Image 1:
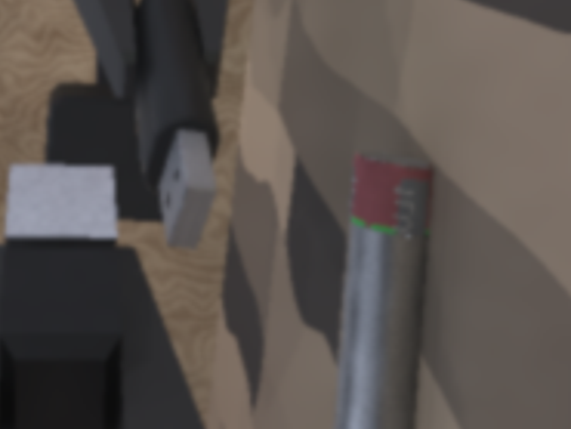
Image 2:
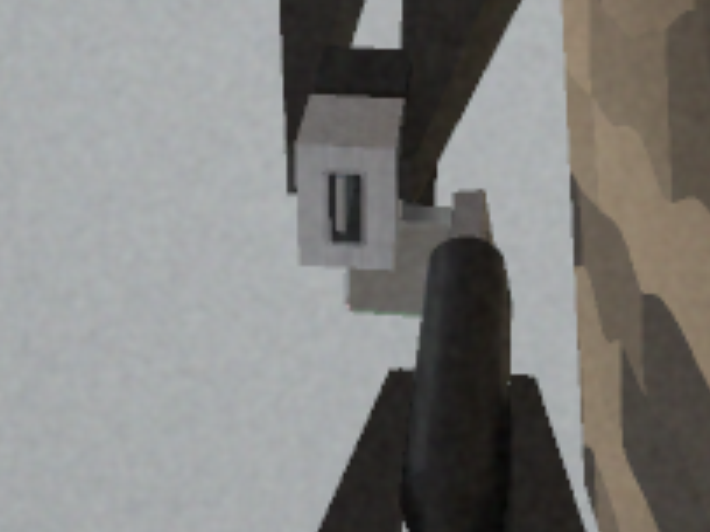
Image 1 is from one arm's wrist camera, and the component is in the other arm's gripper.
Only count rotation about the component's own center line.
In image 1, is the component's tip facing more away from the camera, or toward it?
toward
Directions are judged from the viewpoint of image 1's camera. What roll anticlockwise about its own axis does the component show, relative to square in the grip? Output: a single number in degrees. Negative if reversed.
-10.8
